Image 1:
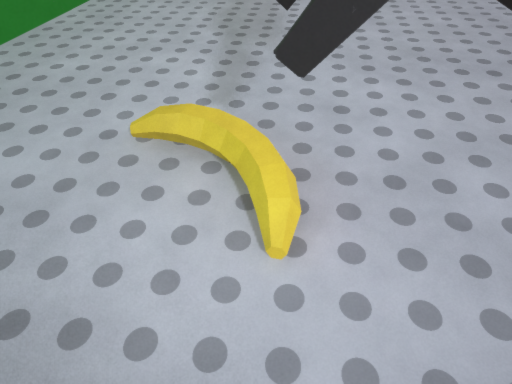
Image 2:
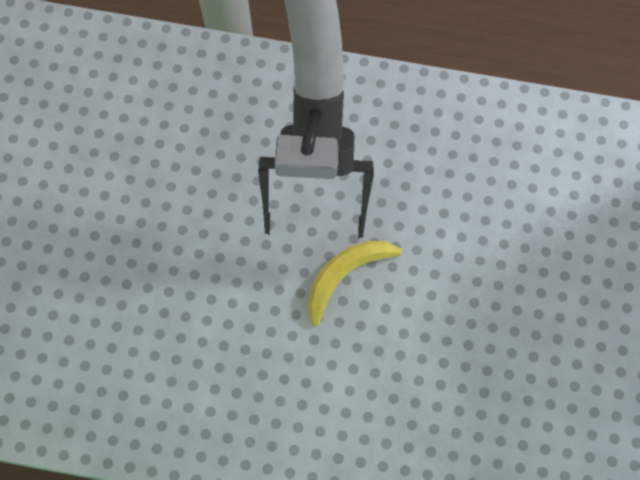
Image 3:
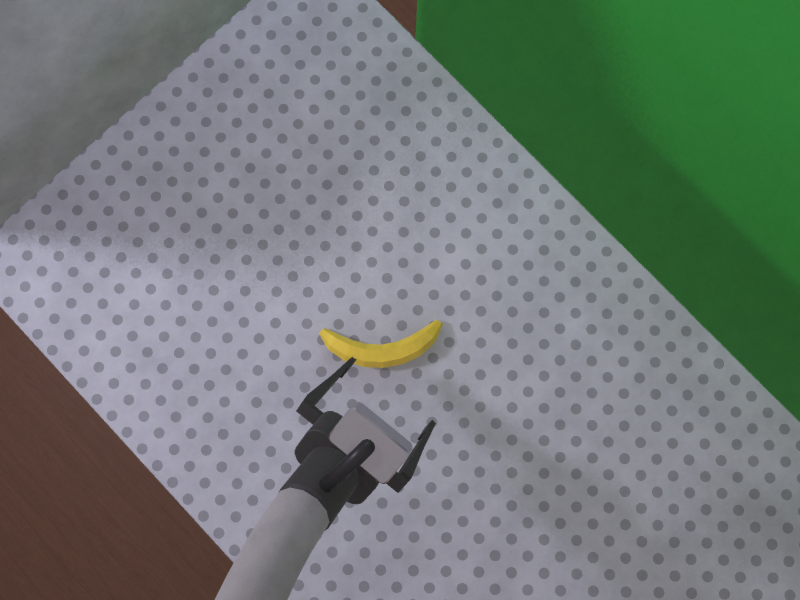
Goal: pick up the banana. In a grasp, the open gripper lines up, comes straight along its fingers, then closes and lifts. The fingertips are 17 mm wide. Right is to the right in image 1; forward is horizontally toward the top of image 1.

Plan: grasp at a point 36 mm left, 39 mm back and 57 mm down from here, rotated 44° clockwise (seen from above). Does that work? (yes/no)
yes
